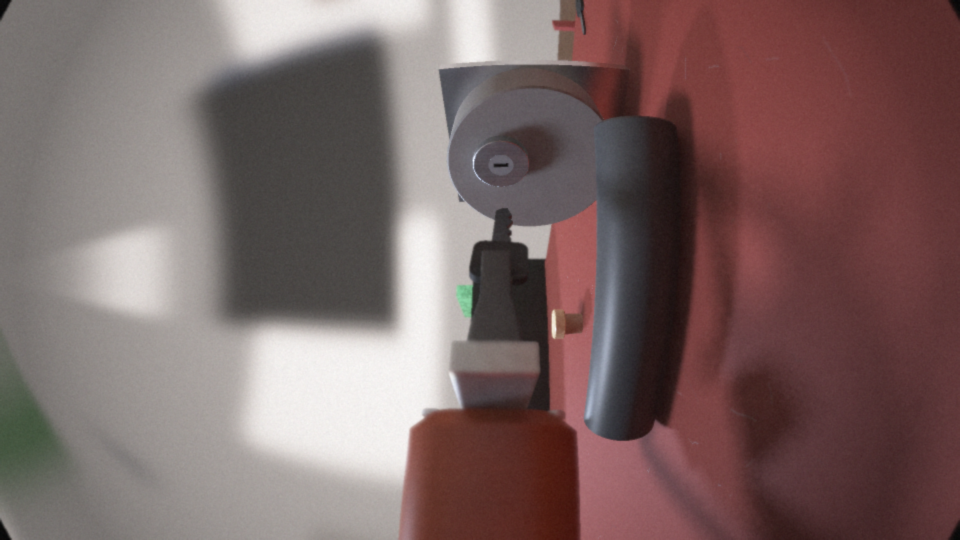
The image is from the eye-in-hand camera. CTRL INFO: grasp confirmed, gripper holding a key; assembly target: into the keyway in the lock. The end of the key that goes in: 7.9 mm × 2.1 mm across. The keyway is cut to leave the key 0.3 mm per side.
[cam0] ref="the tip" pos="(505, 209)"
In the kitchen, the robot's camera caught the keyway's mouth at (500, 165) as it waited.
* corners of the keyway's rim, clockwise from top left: (493, 163), (508, 163), (508, 167), (493, 167)
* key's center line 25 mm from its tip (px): (501, 243)
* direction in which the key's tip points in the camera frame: [0.11, -0.67, 0.74]
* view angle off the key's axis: 32°
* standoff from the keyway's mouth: 43 mm
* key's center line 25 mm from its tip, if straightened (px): (504, 250)
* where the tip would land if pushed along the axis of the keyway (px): (504, 159)
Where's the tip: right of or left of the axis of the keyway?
right
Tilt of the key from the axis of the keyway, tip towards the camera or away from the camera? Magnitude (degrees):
away, 9°
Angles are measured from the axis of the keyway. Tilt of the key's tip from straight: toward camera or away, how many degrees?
Away, 9°
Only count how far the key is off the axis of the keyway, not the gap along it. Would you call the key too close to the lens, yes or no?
Yes
